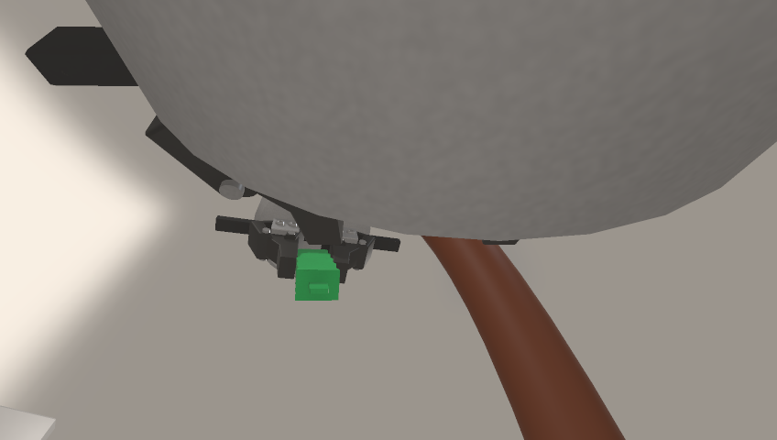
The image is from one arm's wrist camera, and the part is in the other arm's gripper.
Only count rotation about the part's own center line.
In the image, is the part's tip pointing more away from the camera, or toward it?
Toward
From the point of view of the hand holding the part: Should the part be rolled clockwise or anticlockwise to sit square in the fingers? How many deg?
Anticlockwise, 5°
